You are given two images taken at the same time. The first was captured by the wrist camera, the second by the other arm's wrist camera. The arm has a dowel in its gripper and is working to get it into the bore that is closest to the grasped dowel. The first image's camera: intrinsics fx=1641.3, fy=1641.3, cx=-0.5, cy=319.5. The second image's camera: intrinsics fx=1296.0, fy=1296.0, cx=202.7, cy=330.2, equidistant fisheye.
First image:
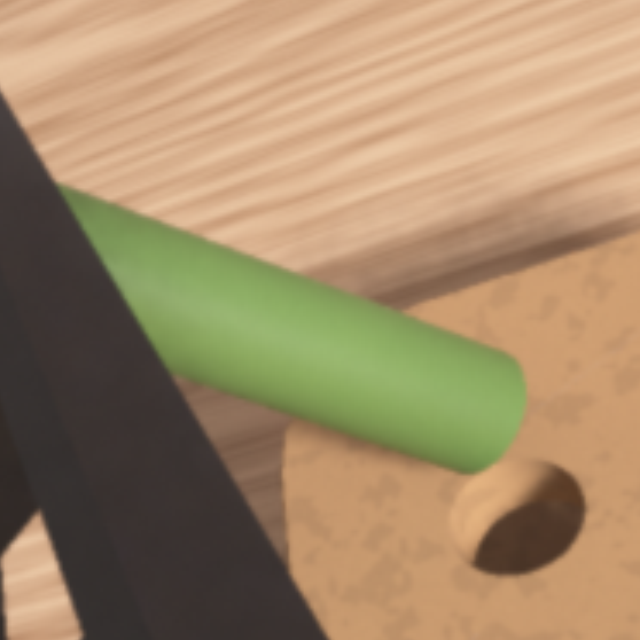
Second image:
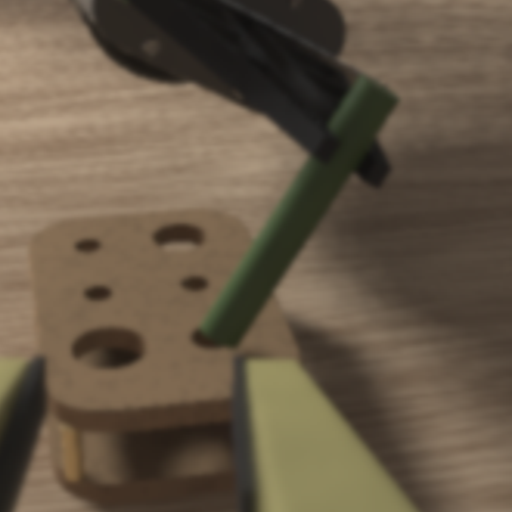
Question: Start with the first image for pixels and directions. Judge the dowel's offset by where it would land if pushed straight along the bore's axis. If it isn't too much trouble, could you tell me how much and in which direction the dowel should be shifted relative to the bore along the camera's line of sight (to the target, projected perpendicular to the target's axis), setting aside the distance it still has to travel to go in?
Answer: 7.6 mm toward the camera

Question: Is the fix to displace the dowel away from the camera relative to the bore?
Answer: No

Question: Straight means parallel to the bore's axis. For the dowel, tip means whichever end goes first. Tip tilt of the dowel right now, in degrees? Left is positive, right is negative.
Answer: -32°

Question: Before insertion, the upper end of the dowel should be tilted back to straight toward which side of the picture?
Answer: Right

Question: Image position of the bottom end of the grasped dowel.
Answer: (480, 412)

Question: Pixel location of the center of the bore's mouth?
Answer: (515, 516)

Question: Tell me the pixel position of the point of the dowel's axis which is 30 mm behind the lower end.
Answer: (187, 306)

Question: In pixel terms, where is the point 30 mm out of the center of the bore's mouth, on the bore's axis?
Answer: (391, 302)

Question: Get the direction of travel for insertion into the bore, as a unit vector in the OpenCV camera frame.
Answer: [0.50, 0.60, 0.62]

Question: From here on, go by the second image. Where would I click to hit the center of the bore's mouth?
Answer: (212, 336)

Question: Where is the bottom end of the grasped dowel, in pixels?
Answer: (218, 336)

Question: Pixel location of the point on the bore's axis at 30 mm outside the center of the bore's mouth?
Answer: (212, 237)

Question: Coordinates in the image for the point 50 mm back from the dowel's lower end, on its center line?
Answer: (323, 175)

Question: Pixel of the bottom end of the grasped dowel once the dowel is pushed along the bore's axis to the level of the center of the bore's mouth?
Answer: (218, 353)

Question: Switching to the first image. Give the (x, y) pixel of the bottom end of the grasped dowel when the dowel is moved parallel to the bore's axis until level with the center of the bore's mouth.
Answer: (499, 445)

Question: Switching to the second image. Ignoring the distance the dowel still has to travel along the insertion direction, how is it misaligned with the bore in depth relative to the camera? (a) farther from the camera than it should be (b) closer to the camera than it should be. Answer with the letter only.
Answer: b

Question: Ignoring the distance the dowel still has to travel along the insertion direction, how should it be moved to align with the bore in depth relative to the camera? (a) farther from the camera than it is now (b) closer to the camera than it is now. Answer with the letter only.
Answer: a
